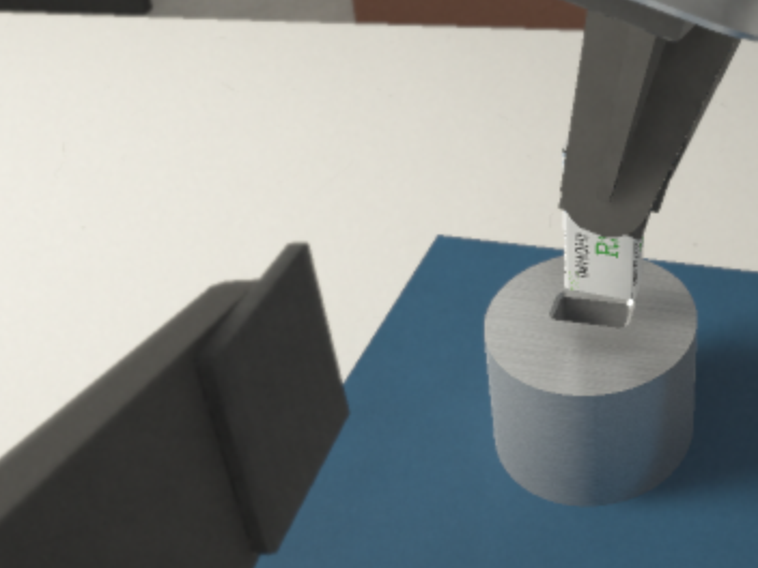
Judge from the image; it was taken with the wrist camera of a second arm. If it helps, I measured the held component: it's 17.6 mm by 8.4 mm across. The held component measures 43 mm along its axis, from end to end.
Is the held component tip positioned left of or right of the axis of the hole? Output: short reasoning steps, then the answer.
Tip at [603, 282], hole at [592, 309]
Gap along the axis ≈ 10.1 mm
Pushed straight in, it lands at [604, 313]
Its miss has a component of 12.3 px right
Scale that way ≈ 4.05 px/mm
Offset = 12.3 / 4.05 = 3.0 mm
So: right
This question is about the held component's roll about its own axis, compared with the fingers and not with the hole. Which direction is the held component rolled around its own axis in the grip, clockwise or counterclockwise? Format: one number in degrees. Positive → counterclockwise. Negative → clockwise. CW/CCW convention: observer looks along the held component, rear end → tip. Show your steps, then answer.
Across its tip, its midline runs from [568, 275] to [639, 288]
Square in the fingers, that would run from [569, 274] to [638, 290]
So it's rolled about 3° counterclockwise
So: 3
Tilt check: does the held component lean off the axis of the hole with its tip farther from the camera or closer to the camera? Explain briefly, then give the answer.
If it were straight, the held component would be seen about 51° from end-on
It's seen about 42° from end-on
Its rear end leans 51 - 42 = 9° closer to the camera, so its tip points farther from the camera
So: farther
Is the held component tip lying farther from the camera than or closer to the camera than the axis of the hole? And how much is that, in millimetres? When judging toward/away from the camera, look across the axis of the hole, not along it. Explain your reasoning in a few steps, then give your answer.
Tip at [603, 282], hole at [592, 309]
Gap along the axis ≈ 10.1 mm
Pushed straight in, it lands at [604, 313]
Its miss has a component of 5.4 px closer to the camera
Scale that way ≈ 2.68 px/mm
Offset = 5.4 / 2.68 = 2.0 mm
So: 2.0 mm closer
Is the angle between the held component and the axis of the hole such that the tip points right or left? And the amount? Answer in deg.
1 degree left
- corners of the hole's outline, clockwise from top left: [561, 293], [631, 301], [624, 325], [551, 316]
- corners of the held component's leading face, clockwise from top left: [573, 263], [643, 276], [635, 301], [563, 288]
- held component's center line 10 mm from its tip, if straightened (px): [603, 249]
